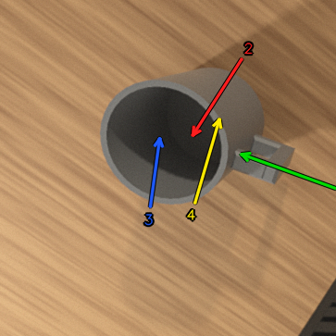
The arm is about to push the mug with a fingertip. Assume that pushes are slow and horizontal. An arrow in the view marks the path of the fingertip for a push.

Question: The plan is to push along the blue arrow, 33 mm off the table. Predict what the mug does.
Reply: It slides, and turns clockwise by about 15° (seen from above).
